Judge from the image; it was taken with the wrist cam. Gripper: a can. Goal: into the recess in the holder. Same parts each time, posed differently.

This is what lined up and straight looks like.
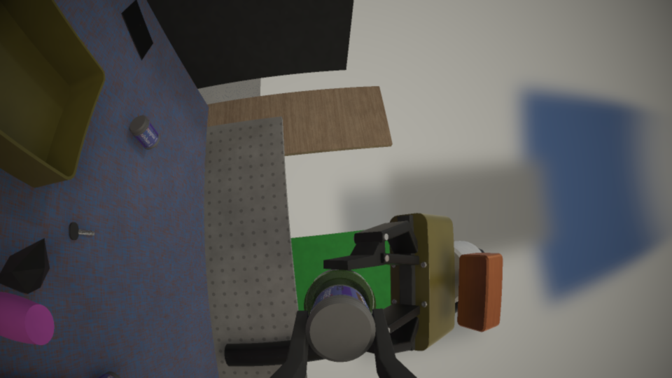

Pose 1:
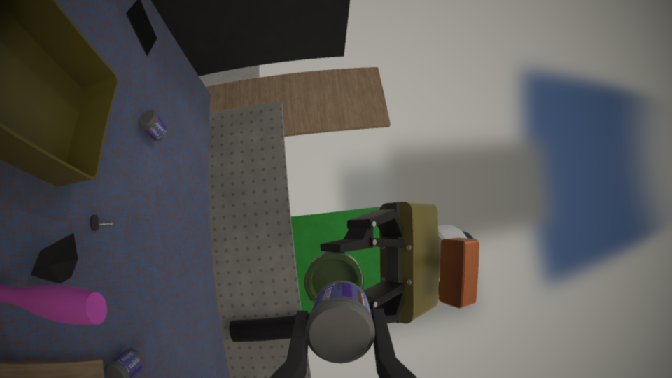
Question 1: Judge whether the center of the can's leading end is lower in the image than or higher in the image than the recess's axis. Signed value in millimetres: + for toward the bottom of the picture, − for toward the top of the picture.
3.3
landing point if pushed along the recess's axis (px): [340, 287]
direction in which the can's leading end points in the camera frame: [0.04, 0.08, 1.00]

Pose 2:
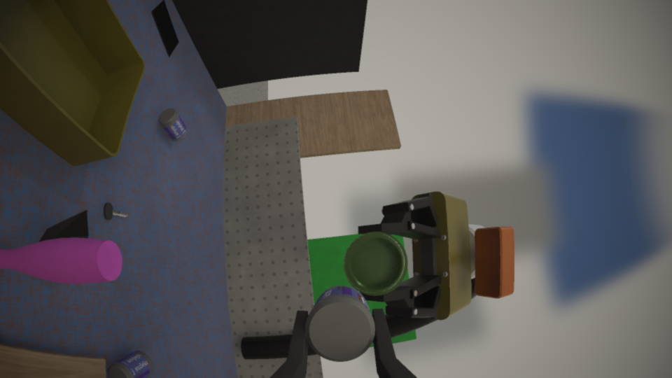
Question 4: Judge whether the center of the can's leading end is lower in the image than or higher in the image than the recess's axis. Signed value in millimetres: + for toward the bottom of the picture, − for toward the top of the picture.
25.2
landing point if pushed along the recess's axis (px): [342, 301]
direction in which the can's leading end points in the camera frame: [0.04, 0.19, 0.98]

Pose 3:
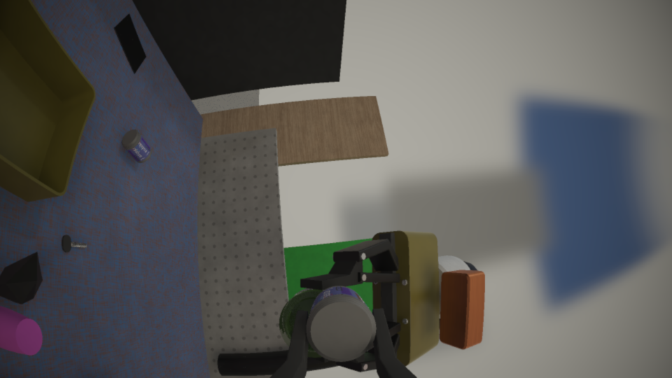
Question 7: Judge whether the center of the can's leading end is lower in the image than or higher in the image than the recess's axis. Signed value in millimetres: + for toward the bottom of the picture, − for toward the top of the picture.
-11.4
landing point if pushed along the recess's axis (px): [338, 307]
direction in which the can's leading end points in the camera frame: [-0.01, 0.20, 0.98]

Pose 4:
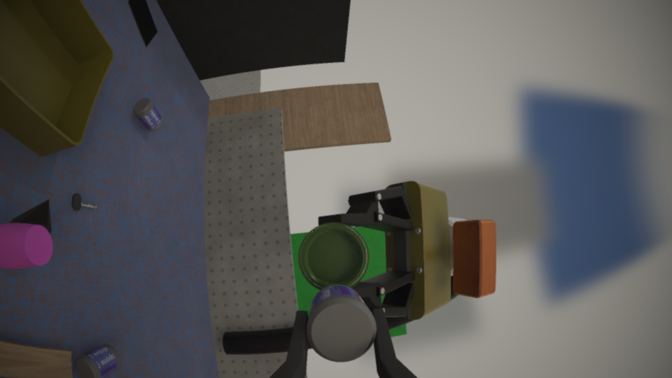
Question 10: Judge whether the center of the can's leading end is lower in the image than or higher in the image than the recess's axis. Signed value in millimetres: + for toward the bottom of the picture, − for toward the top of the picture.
29.0
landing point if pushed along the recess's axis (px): [337, 305]
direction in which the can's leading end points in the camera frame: [-0.04, 0.17, 0.99]

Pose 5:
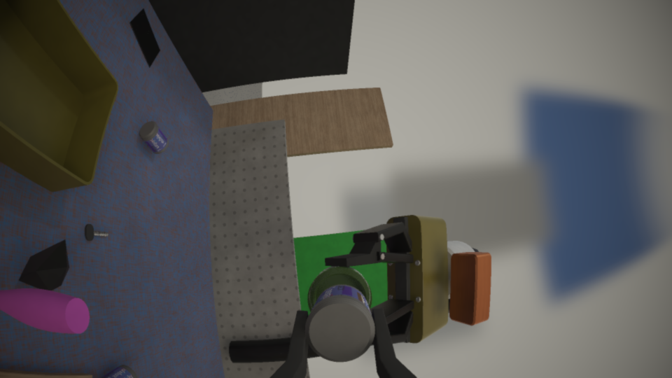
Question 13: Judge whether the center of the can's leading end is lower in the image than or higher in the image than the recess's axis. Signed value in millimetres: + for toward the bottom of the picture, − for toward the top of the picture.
0.4
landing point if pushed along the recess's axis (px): [341, 299]
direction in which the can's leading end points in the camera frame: [0.04, 0.17, 0.98]

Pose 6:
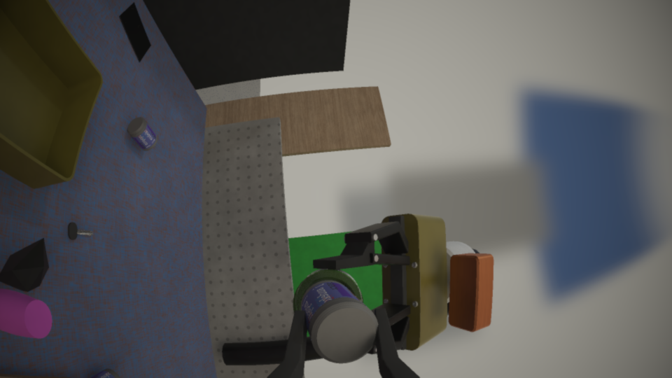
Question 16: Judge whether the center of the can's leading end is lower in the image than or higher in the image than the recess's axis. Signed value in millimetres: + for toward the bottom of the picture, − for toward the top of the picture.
-3.0
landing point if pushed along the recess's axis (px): [327, 300]
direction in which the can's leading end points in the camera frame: [-0.21, 0.06, 0.98]

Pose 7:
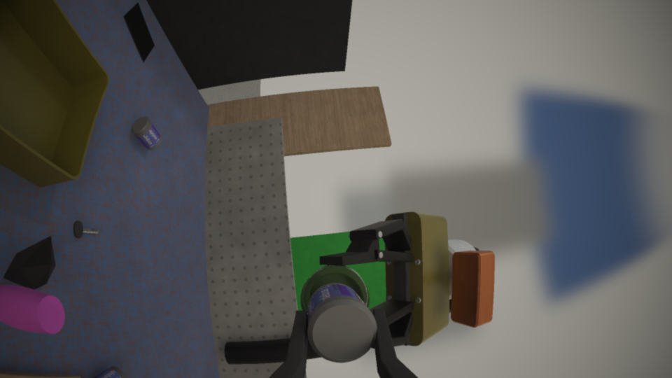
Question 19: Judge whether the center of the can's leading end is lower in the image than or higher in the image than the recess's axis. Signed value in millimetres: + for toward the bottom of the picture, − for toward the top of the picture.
1.0
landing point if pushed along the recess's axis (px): [334, 302]
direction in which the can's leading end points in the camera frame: [-0.08, 0.13, 0.99]
